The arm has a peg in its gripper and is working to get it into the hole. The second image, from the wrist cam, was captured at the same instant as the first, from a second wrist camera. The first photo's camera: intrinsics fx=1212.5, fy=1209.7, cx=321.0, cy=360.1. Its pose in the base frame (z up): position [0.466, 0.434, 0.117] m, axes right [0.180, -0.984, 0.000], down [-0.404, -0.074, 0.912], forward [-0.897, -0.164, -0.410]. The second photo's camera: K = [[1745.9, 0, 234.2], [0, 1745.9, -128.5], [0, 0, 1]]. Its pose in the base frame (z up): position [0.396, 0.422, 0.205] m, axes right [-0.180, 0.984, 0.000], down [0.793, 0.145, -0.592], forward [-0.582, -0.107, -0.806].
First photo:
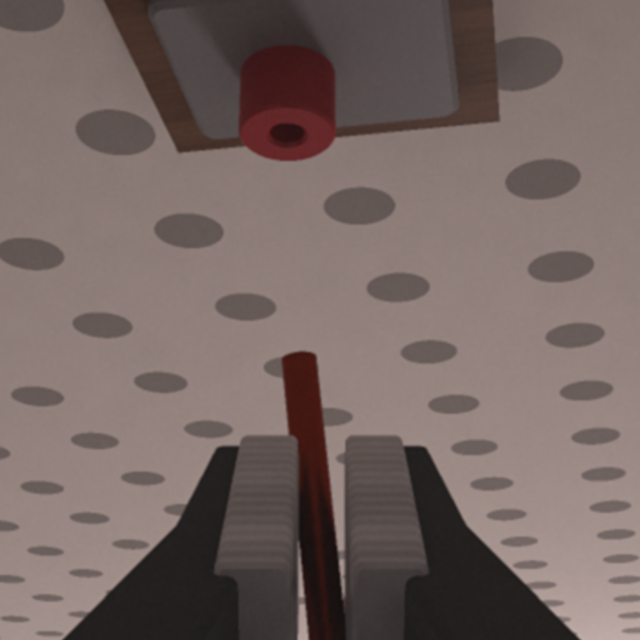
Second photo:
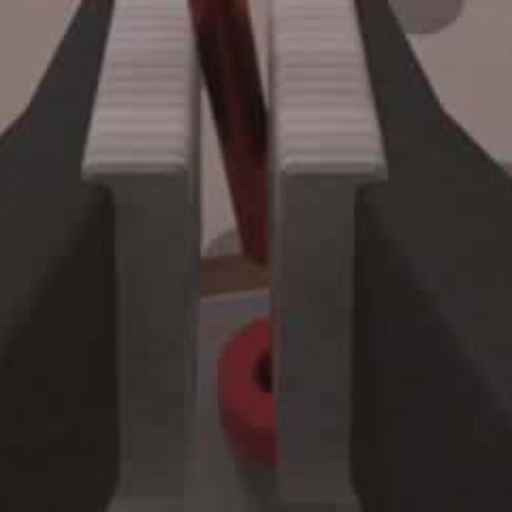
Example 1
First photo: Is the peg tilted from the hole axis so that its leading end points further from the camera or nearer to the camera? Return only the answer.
Nearer

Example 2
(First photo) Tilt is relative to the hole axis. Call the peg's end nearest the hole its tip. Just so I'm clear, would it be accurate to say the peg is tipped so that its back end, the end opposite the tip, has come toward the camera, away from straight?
No

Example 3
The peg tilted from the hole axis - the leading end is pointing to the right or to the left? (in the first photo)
Left

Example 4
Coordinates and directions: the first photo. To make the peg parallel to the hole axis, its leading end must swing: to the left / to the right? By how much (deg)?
Right, 6°
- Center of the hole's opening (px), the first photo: (287, 135)
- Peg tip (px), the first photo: (298, 358)
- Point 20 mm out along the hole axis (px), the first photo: (285, 263)
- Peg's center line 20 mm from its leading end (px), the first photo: (314, 512)
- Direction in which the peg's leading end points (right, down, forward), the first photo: [-0.10, -0.92, 0.38]
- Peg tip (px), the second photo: (265, 243)
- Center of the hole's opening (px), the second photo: (278, 372)
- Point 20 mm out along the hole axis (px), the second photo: (282, 299)
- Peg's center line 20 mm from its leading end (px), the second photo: (244, 135)
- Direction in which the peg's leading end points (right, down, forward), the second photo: [0.10, 0.61, 0.78]
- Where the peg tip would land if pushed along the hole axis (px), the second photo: (260, 374)
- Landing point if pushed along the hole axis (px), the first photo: (300, 134)

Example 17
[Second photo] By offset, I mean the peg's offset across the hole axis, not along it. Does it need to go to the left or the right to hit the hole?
right

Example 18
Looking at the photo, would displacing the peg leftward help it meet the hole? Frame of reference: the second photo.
No
